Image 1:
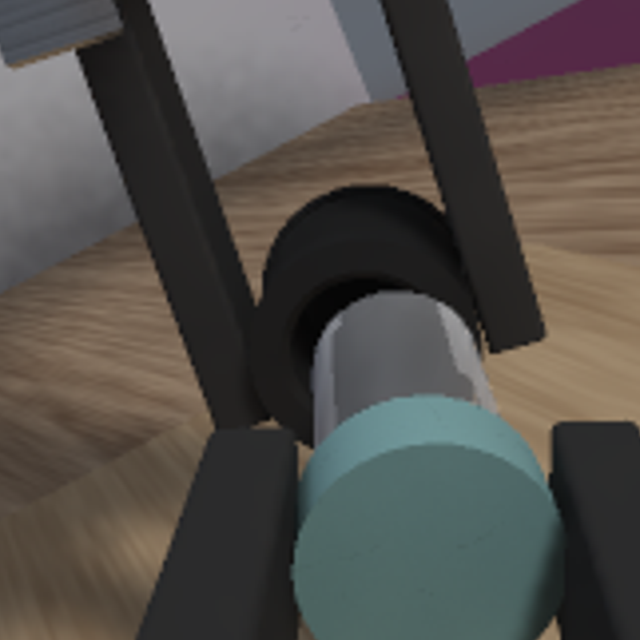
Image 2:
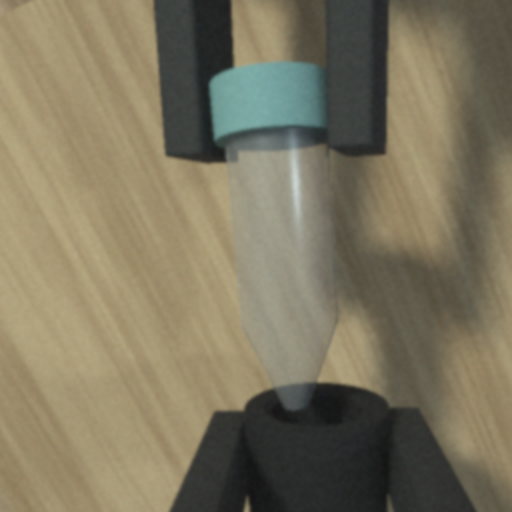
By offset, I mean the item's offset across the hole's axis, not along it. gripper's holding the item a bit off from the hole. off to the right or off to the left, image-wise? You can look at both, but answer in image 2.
to the left
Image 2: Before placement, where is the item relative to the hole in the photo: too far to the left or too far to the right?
It's too far to the left.
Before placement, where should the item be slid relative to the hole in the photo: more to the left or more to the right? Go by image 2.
It should be slid more to the right.
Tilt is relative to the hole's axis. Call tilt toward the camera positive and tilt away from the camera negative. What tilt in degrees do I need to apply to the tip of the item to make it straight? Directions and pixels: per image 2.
-4°
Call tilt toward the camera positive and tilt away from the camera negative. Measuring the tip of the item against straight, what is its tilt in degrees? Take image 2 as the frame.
+4°
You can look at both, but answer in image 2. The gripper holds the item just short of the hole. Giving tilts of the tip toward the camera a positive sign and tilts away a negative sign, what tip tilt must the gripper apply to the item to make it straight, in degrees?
-4°
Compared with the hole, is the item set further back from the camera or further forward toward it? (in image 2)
Further forward
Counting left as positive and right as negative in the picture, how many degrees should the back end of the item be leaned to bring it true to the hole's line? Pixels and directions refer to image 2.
-3°
